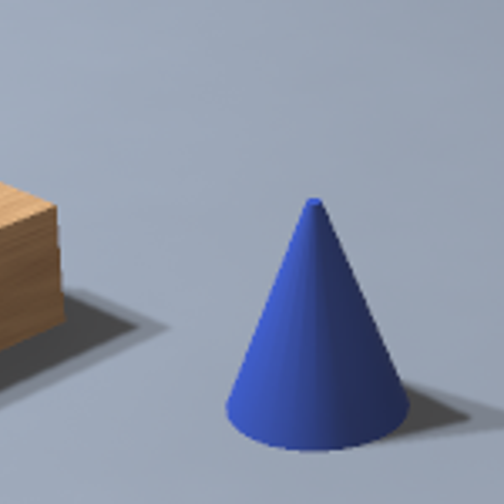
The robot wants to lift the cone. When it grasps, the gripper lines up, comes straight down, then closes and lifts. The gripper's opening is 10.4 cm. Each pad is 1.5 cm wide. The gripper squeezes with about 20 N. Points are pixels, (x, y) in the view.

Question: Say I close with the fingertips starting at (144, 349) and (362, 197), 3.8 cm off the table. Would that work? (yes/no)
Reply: no
